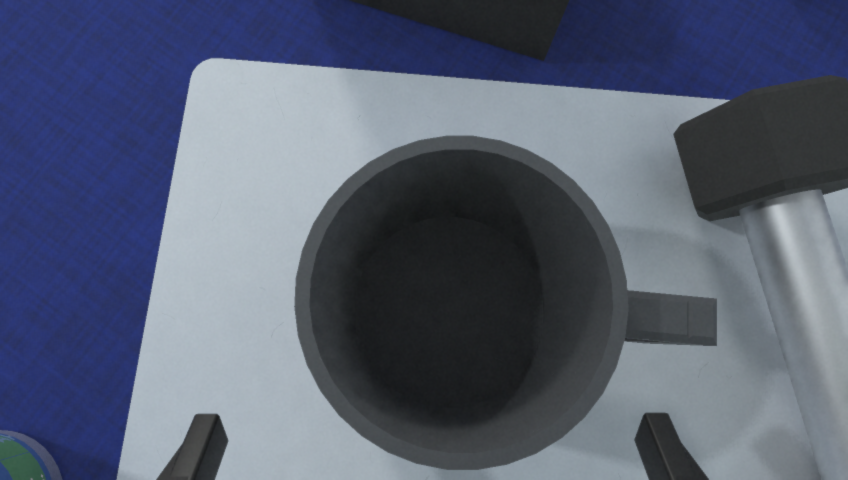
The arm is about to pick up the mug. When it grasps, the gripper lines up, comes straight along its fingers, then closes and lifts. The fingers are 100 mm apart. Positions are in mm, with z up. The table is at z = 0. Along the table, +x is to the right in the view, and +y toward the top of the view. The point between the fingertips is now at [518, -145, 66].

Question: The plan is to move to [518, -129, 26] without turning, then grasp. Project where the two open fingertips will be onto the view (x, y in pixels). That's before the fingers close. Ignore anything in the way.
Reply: [273, 354] and [584, 353]

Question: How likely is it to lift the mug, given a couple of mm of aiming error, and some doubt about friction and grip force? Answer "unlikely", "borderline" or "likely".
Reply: likely
